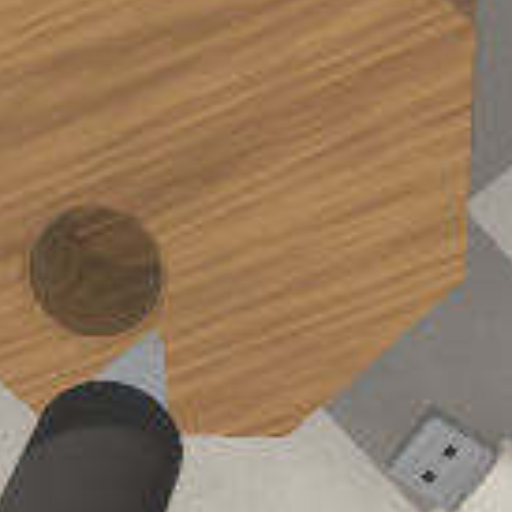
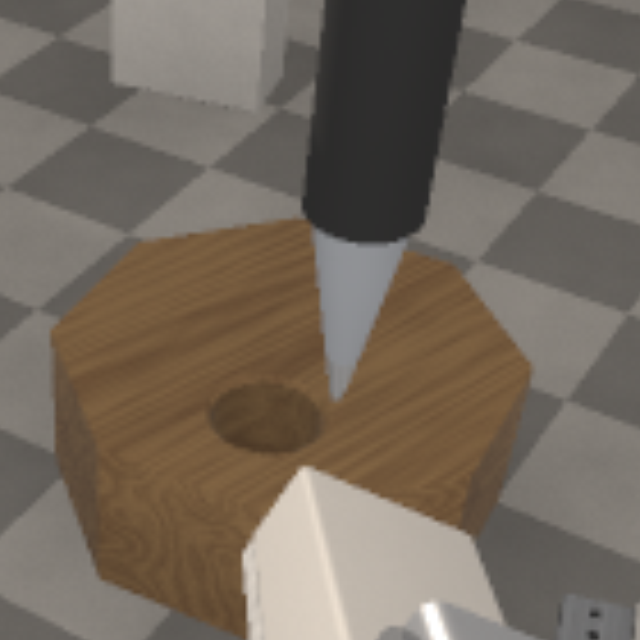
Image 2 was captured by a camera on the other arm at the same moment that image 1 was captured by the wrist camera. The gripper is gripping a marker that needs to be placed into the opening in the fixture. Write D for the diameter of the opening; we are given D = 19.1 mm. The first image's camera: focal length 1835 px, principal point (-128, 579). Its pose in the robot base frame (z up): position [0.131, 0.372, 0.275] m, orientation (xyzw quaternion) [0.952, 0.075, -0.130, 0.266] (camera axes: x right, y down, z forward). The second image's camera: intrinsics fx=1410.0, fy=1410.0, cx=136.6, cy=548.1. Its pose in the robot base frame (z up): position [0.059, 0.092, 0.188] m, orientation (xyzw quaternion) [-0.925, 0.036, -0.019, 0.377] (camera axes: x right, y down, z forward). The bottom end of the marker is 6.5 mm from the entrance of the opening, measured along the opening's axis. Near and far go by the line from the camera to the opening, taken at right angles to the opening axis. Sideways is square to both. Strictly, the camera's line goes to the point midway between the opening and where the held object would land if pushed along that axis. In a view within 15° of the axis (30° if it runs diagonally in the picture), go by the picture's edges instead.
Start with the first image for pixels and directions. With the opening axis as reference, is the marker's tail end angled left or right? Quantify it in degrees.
Right, 0.2°

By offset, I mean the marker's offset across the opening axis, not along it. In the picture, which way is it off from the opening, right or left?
right

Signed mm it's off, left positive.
-11.3 mm

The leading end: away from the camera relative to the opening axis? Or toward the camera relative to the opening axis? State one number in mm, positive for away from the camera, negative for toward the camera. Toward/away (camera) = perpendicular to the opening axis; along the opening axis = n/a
1.5

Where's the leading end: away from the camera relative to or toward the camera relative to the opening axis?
Away
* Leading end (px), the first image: (154, 337)
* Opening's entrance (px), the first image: (93, 276)
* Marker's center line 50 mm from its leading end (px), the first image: (85, 502)
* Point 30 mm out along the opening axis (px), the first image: (48, 359)
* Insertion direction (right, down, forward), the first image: [0.29, -0.49, 0.82]
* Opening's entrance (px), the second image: (266, 412)
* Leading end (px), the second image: (336, 397)
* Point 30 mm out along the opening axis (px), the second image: (281, 264)
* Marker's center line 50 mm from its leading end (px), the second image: (376, 121)
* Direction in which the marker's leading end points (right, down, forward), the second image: [-0.01, 0.70, 0.72]
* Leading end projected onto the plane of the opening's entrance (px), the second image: (332, 427)
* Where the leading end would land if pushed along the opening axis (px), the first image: (161, 319)
